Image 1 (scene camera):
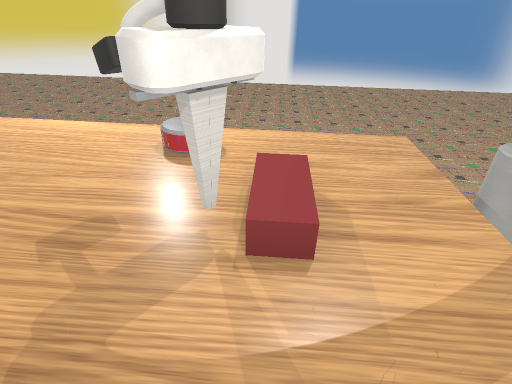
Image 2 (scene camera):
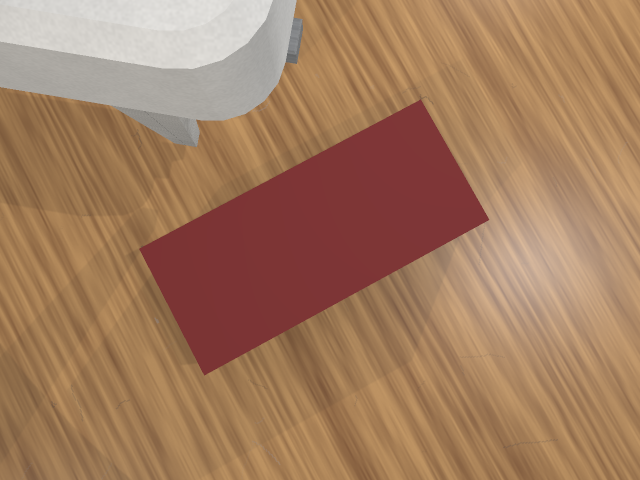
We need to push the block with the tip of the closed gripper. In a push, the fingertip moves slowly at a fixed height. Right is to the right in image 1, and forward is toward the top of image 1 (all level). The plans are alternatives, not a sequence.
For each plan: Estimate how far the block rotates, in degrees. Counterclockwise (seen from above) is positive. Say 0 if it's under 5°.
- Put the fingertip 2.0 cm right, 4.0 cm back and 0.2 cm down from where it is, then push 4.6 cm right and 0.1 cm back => 21
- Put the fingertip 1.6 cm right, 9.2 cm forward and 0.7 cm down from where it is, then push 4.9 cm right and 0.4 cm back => -16
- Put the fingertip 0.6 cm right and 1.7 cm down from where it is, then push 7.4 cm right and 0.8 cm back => 33
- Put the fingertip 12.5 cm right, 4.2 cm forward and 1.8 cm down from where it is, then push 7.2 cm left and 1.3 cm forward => 42
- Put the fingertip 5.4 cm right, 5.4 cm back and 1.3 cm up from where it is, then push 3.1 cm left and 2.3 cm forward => -15
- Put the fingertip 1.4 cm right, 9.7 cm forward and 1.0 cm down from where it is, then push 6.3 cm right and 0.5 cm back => -21
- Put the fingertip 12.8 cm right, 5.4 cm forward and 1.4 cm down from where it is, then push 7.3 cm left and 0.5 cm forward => 38
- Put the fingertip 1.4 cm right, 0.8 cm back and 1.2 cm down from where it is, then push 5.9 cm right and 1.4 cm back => 29
